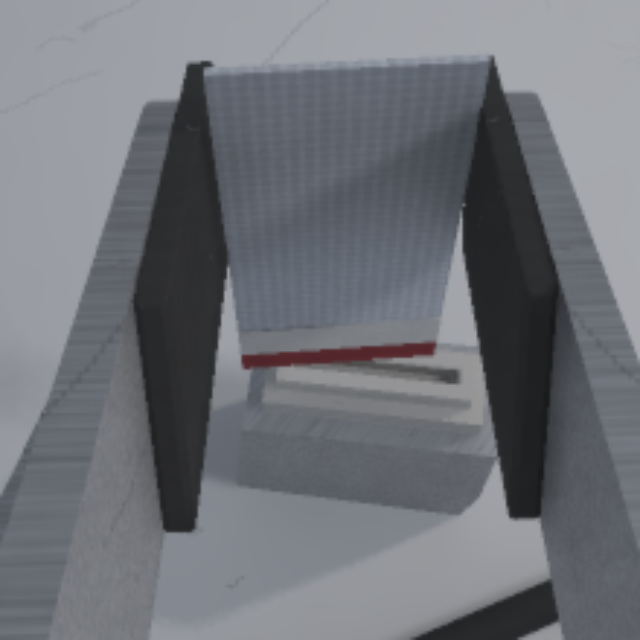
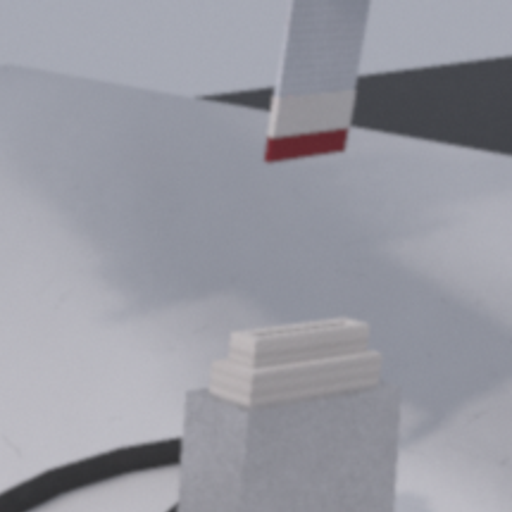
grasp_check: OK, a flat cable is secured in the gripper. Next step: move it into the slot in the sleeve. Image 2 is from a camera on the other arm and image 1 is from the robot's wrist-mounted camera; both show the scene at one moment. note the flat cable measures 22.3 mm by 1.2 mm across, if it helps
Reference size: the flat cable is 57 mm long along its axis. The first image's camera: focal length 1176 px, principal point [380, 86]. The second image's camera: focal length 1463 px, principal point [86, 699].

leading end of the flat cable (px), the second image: [305, 156]
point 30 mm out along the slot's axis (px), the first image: [379, 294]
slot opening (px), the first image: [376, 368]
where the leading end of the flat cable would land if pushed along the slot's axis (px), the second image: [289, 318]

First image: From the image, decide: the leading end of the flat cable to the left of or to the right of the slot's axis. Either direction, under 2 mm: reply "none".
left

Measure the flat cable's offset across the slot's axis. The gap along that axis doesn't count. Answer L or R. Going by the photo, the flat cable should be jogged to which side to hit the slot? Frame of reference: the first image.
R

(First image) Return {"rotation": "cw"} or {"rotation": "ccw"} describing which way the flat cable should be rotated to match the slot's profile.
{"rotation": "cw"}

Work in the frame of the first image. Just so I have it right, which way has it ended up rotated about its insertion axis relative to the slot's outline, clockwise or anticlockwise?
Anticlockwise
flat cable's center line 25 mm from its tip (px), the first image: [342, 257]
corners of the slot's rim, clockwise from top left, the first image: [294, 352], [459, 369], [458, 383], [292, 366]

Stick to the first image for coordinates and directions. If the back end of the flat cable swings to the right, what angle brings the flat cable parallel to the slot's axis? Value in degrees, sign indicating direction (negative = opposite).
-2

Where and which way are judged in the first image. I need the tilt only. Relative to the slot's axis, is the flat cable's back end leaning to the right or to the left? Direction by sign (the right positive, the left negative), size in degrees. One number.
+2
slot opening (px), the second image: [301, 328]
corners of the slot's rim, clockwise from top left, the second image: [248, 333], [344, 320], [353, 322], [256, 335]

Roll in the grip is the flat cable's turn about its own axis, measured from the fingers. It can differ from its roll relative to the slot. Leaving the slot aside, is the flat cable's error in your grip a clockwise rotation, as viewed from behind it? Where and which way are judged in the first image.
No

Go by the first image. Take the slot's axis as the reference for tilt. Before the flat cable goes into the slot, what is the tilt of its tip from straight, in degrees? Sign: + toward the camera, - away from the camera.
+6°
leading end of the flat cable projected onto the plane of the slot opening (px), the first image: [341, 416]
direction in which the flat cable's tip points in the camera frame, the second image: [-0.09, 0.85, 0.52]

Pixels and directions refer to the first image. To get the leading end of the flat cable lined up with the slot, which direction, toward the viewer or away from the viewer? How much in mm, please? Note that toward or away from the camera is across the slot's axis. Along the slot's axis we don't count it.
away, 6.6 mm
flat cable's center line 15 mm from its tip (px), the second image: [321, 60]
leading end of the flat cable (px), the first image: [338, 357]
